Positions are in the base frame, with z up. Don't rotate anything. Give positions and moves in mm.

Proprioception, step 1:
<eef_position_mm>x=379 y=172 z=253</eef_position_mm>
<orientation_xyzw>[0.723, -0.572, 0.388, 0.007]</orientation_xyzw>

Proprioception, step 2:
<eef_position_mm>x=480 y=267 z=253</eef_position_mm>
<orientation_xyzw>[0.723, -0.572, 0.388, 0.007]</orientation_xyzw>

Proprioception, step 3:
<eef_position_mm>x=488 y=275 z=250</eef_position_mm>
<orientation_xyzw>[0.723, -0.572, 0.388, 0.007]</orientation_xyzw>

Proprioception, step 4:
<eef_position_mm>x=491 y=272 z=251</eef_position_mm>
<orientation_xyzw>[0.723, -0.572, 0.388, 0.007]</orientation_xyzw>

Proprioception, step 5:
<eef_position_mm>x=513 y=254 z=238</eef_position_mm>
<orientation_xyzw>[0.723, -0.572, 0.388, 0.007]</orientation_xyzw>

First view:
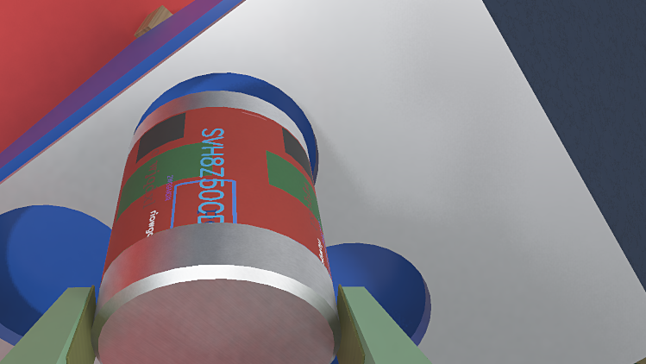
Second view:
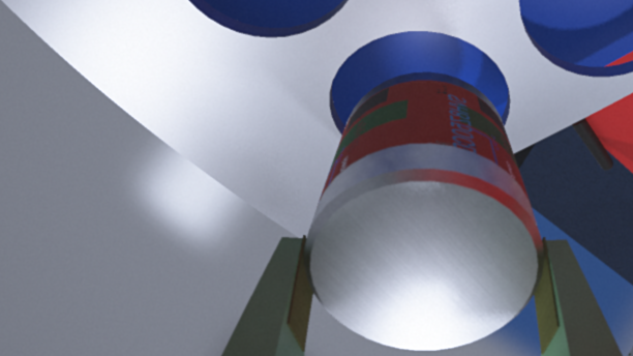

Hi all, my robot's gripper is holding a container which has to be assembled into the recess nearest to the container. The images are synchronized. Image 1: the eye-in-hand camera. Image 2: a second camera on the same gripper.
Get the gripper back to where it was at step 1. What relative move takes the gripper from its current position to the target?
x=-134 y=-82 z=15
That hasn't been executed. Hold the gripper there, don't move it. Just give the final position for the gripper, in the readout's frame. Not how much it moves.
x=513 y=254 z=238
